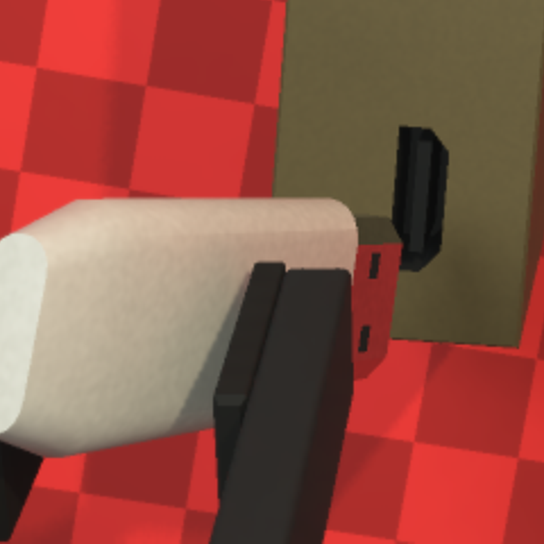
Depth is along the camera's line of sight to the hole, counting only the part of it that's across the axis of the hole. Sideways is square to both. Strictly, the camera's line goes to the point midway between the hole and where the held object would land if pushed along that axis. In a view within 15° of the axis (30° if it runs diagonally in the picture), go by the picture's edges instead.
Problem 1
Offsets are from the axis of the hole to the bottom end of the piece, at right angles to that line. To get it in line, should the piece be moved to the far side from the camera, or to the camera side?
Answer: To the camera side, 5 mm.
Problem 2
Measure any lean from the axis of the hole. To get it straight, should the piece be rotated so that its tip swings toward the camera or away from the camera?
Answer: Toward the camera
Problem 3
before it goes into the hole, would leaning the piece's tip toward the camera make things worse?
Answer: no
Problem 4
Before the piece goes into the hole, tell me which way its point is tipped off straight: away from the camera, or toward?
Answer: Away
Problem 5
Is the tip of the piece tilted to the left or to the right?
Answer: The tip is tilted to the right.
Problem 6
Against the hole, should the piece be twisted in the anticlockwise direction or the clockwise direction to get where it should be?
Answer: clockwise
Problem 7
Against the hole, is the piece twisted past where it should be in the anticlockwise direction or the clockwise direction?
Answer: anticlockwise
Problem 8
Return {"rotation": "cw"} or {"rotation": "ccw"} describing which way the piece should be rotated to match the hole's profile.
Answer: {"rotation": "cw"}
